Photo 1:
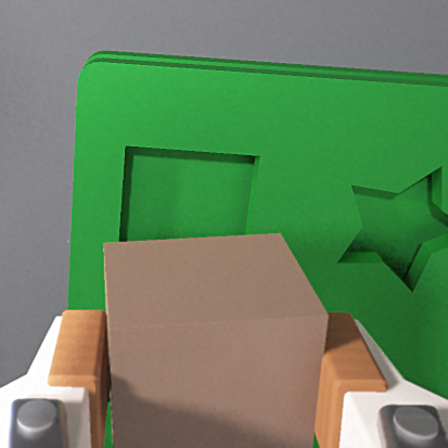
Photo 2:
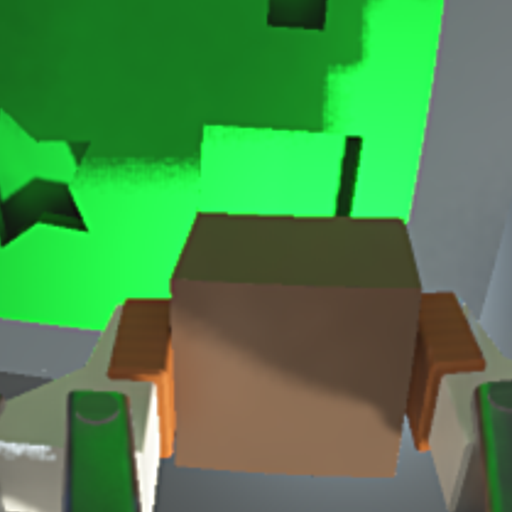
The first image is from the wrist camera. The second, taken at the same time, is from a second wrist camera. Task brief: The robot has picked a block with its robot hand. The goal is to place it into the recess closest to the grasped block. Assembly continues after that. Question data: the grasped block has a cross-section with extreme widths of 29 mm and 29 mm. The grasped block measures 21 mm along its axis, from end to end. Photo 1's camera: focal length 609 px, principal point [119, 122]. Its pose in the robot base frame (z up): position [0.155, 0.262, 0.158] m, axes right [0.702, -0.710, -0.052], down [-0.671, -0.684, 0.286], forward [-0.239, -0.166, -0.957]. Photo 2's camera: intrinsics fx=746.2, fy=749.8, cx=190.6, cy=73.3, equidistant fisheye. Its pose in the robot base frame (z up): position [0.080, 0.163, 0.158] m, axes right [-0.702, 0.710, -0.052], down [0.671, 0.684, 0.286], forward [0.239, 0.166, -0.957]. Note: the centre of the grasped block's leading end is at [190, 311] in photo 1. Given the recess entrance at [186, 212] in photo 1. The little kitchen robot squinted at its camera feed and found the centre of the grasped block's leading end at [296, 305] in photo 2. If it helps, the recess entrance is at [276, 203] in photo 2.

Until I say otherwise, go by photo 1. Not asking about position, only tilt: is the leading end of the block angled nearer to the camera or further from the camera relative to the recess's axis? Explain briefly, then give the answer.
If it were straight, the block would be seen about 34° from end-on
It's seen about 39° from end-on
Its back end leans 39 - 34 = 5° further from the camera, so its leading end points nearer to the camera
=> nearer
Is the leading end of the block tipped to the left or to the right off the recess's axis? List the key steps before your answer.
Leading end at [190, 311]
20 mm back along its center line: [215, 403]
If it were straight, that would be at [199, 394]
The difference has a component of 14.6 px to the right
At about 7.17 px/mm, that's 14.6 / 7.17 = 2.0 mm
Its back end leans asin(2.0 / 20) = 6° that way, so its leading end points to the left
=> left
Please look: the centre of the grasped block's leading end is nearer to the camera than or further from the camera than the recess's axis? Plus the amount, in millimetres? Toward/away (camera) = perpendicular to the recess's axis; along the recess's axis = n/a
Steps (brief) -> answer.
Photo 1: leading end at [190, 311], recess at [186, 212]
Photo 2: leading end at [296, 305], recess at [276, 203]
Let g be the gap along the axis, d the offset away from photo 1's camera, and s the offset to the right in photo 1
s ≈ -1.2 mm
In photo 1 it looks 16.7 mm out along the axis: 0.43 g + 0.9 d + 0.01 s = 16.7
In photo 2 it looks 15.3 mm out along the axis: 0.45 g - 0.89 d - 0.01 s = 15.3
Solving: g = 36.3 mm, d = 1.2 mm
=> further, 1.2 mm
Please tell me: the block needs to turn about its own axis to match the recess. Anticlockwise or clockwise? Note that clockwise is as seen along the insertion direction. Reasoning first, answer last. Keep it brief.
Across its leading end, its midline runs from [106, 316] to [274, 306]
Matched to the recess, that would run from [106, 310] to [273, 312]
So it's rolled about 5° anticlockwise
=> clockwise
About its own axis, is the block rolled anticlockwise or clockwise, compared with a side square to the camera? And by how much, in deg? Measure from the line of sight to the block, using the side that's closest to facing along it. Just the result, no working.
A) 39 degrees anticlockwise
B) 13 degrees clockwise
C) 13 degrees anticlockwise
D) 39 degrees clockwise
B
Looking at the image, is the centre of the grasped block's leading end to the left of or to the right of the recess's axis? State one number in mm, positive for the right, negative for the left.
-1.2
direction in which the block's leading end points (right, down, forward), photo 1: [-0.06, -0.36, 0.93]
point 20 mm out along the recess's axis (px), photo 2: [282, 257]
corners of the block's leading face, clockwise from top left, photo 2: [197, 210], [404, 217], [385, 388], [199, 379]
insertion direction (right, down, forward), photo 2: [0.05, -0.29, 0.96]
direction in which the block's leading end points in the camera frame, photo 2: [0.16, -0.21, 0.96]
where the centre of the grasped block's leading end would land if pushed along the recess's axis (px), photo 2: [282, 196]
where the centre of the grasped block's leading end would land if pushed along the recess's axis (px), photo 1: [181, 218]
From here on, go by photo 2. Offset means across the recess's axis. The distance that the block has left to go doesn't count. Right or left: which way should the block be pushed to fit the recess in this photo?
It should be pushed to the left.
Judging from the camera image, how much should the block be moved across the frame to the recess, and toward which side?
1.3 mm toward the left
